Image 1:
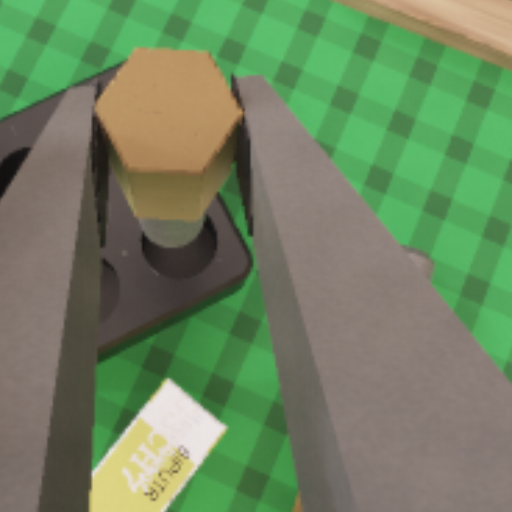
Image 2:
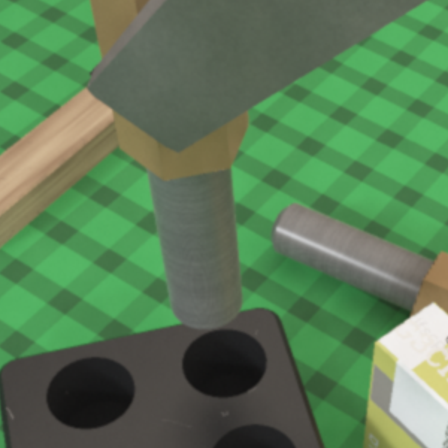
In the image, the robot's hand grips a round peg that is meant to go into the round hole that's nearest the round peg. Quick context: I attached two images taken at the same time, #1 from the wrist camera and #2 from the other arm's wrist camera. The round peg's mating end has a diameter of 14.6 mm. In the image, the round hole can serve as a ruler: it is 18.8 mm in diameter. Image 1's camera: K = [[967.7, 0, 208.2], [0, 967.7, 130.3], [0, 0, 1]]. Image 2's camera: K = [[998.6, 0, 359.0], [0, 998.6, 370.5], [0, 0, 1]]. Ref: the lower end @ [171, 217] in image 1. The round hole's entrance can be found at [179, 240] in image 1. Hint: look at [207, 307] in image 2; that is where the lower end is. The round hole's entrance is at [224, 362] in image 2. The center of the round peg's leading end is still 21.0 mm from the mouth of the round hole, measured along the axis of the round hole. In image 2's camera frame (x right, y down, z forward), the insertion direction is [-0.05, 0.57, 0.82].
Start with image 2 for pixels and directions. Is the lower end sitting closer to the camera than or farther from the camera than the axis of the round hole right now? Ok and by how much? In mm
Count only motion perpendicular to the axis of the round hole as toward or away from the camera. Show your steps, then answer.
Lower end at [207, 307], round hole at [224, 362]
Gap along the axis ≈ 21.0 mm
Pushed straight in, it lands at [214, 366]
Its miss has a component of 3.0 px closer to the camera
Scale that way ≈ 3.66 px/mm
Offset = 3.0 / 3.66 = 0.8 mm
Answer: 0.8 mm closer
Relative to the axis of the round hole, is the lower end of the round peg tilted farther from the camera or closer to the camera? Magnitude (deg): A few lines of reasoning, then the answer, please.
If it were straight, the round peg would be seen about 39° from end-on
It's seen about 40° from end-on
Its top leans 40 - 39 = 1° farther from the camera, so its lower end points closer to the camera
Answer: 1° closer
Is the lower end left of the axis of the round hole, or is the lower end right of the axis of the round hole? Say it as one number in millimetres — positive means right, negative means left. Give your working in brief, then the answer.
Lower end at [207, 307], round hole at [224, 362]
Gap along the axis ≈ 21.0 mm
Pushed straight in, it lands at [214, 366]
Its miss has a component of 10.9 px left
Scale that way ≈ 4.54 px/mm
Offset = 10.9 / 4.54 = 2.4 mm
Answer: -2.4
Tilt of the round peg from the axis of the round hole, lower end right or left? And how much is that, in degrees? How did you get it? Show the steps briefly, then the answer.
Lower end at [207, 307]
30 mm back along its center line: [193, 201]
If it were straight, that would be at [195, 203]
The difference has a component of 2.1 px left
At about 5.61 px/mm, that's 2.1 / 5.61 = 0.4 mm
Its top leans asin(0.4 / 30) = 1° that way, so its lower end points right
Answer: 1° right
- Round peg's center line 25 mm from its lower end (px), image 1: [171, 192]
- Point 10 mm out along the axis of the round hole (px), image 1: [179, 233]
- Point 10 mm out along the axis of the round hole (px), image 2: [222, 335]
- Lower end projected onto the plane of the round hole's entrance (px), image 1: [173, 232]
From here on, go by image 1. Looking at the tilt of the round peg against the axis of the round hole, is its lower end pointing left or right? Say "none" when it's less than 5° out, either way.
none
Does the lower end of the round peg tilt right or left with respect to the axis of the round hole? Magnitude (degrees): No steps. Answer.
1° left
